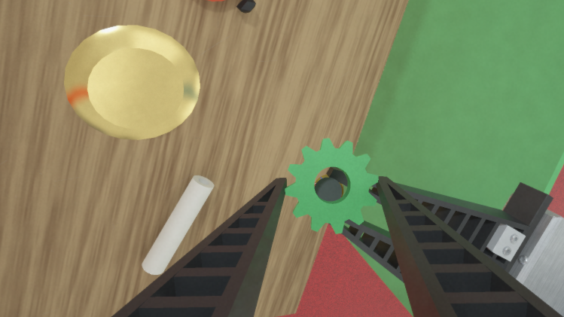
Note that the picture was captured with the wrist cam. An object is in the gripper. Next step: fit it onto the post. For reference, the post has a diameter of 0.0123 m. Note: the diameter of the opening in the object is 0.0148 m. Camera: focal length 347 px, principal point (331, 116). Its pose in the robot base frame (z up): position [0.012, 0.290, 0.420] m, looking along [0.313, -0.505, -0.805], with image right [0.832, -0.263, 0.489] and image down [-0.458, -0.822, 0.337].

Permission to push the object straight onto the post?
Not yet. Tilt the object's rear end 5 deg to the left and 3 deg toward the top of the picture, pivoting on its leading end. Shift the object 1.2 mm to the left and 3.3 mm toward the bottom of the picture. Then slide it straight on.
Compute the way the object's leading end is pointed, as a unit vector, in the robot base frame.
[0.17, -0.58, -0.79]
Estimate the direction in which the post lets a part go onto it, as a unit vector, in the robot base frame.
[0.22, -0.65, -0.73]
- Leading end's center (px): (330, 183)
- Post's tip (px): (327, 191)
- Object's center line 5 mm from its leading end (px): (331, 184)
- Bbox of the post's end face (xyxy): [313, 177, 341, 206]
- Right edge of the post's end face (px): (341, 191)
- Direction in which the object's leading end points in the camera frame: [-0.09, 0.13, 0.99]
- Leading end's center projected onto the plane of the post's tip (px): (330, 183)
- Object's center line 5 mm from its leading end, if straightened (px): (330, 183)
